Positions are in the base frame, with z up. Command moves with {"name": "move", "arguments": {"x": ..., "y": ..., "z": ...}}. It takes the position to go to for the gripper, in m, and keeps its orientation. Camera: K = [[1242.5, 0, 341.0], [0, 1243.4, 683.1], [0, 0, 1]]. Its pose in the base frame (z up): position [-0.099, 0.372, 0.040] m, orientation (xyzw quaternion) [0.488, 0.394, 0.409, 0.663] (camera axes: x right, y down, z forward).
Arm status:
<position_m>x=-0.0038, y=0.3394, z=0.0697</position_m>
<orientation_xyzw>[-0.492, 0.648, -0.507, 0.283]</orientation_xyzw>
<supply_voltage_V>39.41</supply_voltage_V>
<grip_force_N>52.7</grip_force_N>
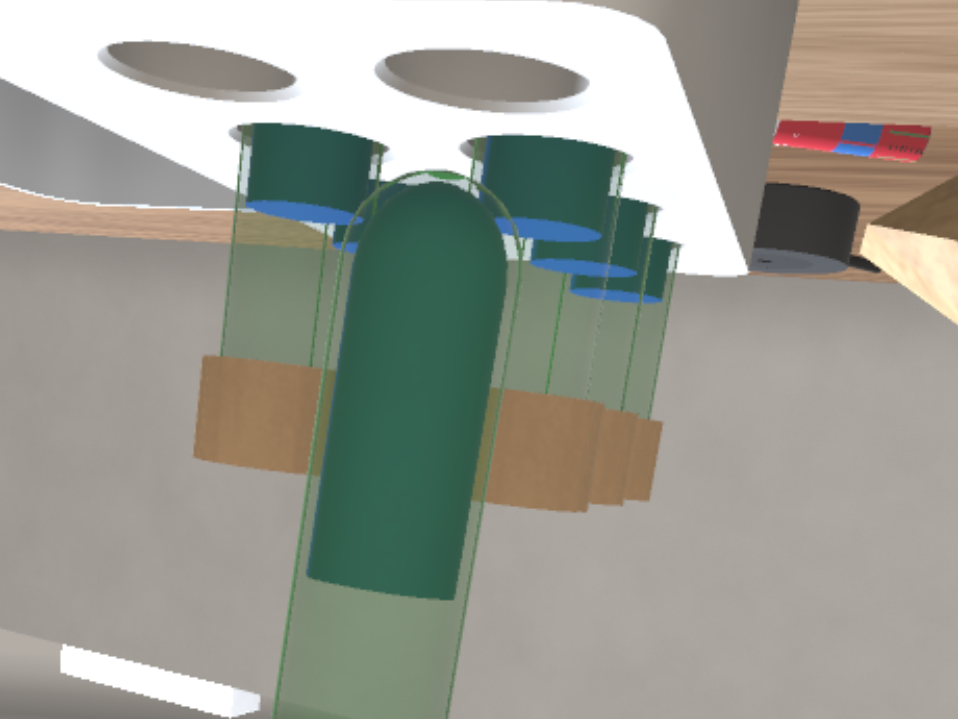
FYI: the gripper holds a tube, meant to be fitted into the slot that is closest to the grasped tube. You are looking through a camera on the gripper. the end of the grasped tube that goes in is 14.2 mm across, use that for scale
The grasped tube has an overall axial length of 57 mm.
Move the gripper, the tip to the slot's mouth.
{"name": "move", "arguments": {"x": -0.0021, "y": 0.3410, "z": 0.0627}}
